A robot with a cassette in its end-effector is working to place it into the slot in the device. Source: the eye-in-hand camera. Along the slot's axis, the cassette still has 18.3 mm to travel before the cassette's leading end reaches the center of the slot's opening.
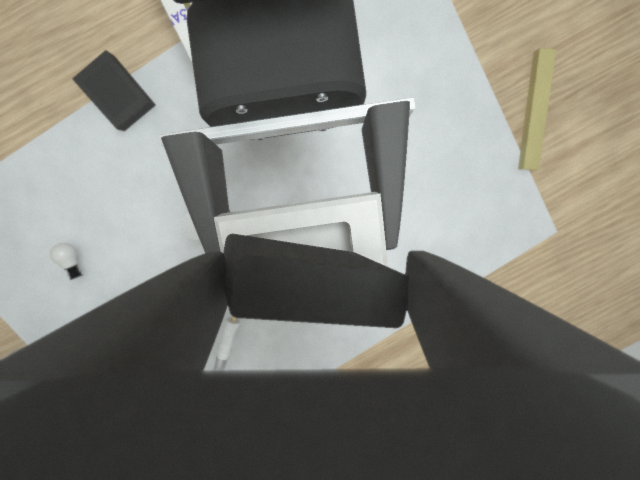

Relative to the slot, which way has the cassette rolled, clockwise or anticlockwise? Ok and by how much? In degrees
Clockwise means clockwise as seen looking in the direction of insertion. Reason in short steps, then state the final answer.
Across its leading end, its midline runs from (289, 285) to (297, 243)
Matched to the slot, that would run from (297, 285) to (290, 243)
So it's rolled about 20° clockwise
Answer: 20 deg clockwise
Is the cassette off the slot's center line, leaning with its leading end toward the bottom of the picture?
yes
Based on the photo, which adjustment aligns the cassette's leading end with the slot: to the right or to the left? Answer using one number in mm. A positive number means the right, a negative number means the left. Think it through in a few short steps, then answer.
Leading end at (293, 264), slot at (290, 249)
Gap along the axis ≈ 18.3 mm
Pushed straight in, it lands at (296, 253)
Its miss has a component of 5.5 px to the right
Scale that way ≈ 2.29 px/mm
Offset = 5.5 / 2.29 = 2.4 mm
Answer: -2.4
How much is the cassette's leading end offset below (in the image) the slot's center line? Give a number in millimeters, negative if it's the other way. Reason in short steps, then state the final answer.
Leading end at (293, 264), slot at (290, 249)
Gap along the axis ≈ 18.3 mm
Pushed straight in, it lands at (296, 253)
Its miss has a component of 3.9 px toward the bottom of the picture
Scale that way ≈ 2.23 px/mm
Offset = 3.9 / 2.23 = 1.7 mm
Answer: +1.7
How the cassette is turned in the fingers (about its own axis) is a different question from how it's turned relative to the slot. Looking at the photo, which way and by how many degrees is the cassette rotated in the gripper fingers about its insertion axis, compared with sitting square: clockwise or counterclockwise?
clockwise, 12°
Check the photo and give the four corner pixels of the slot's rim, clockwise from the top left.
(225, 238), (349, 220), (354, 259), (233, 276)
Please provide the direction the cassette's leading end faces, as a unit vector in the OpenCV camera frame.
[-0.34, -0.16, 0.93]
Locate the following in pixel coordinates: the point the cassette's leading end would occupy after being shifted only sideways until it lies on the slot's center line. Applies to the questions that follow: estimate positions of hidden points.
(287, 260)
